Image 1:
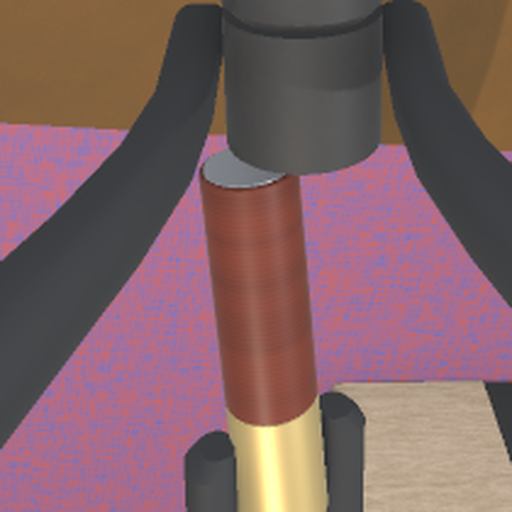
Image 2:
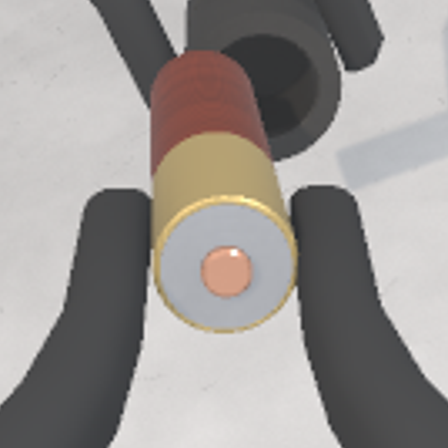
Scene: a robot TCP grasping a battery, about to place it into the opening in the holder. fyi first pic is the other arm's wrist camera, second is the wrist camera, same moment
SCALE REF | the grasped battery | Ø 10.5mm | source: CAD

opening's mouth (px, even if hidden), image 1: (304, 135)
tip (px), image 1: (248, 163)
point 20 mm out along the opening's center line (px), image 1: (306, 293)
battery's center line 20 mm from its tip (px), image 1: (265, 328)
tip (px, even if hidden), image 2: (201, 99)
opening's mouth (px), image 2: (262, 89)
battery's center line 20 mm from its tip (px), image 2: (210, 161)
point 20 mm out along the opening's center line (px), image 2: (272, 163)
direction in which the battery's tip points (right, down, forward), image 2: [-0.07, -0.30, 0.95]
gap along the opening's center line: 2.0 mm
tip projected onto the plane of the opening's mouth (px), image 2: (201, 92)
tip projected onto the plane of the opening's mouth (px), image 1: (247, 146)

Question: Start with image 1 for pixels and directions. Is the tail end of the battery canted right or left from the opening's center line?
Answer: right

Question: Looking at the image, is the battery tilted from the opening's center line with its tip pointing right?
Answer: no

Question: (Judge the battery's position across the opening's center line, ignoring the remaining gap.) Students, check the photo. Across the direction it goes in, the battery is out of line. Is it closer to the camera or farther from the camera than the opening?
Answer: Closer

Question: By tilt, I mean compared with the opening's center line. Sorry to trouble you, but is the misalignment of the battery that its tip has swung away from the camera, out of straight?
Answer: Yes

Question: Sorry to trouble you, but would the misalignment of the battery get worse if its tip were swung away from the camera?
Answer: Yes

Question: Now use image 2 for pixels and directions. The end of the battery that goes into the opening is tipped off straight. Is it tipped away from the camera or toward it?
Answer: away

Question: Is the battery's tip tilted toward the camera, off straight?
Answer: No.
